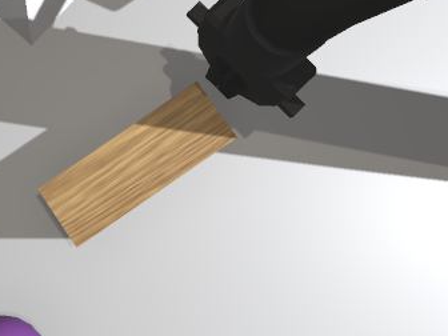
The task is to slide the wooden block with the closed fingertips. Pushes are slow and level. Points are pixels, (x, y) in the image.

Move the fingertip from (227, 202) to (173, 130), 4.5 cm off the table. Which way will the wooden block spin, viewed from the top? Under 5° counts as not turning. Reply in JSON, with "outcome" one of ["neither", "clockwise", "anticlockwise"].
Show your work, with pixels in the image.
In the image, it goes mostly up.
The center of mass is at (135, 166).
The push's line passes right of the center of mass.
Pushing up, right of the center of mass, turns it counterclockwise.
Answer: {"outcome": "anticlockwise"}
